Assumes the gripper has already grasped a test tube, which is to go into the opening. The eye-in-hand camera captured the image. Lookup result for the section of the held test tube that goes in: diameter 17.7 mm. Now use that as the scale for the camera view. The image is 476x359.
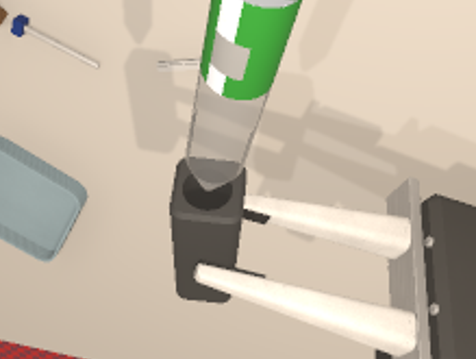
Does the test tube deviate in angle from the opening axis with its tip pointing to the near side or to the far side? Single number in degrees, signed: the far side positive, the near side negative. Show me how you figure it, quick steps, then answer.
If it were straight, the test tube would be seen about 35° from end-on
It's seen about 31° from end-on
Its tail end leans 35 - 31 = 4° to the near side, so its tip points to the far side
Answer: 4
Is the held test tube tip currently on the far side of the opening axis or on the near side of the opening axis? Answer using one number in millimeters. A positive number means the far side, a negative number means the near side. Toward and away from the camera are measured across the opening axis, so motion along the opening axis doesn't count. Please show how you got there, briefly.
Tip at (208, 184), opening at (207, 189)
Gap along the axis ≈ 23.3 mm
Pushed straight in, it lands at (207, 221)
Its miss has a component of 32.2 px to the near side
Scale that way ≈ 2.32 px/mm
Offset = 32.2 / 2.32 = 13.9 mm
Answer: -13.9
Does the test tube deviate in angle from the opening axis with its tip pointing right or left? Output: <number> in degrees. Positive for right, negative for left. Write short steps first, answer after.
Tip at (208, 184)
50 mm back along its center line: (234, 82)
If it were straight, that would be at (211, 67)
The difference has a component of 23.1 px right
At about 4.1 px/mm, that's 23.1 / 4.1 = 5.6 mm
Its tail end leans asin(5.6 / 50) = 6° that way, so its tip points left
Answer: -6
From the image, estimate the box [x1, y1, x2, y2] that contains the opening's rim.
[182, 168, 232, 210]
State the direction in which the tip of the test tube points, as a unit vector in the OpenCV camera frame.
[-0.18, 0.38, 0.91]
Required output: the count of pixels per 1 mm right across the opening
2.7
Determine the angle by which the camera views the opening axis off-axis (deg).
34 deg
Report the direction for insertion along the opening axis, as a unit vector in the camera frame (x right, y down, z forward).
[-0.07, 0.46, 0.88]
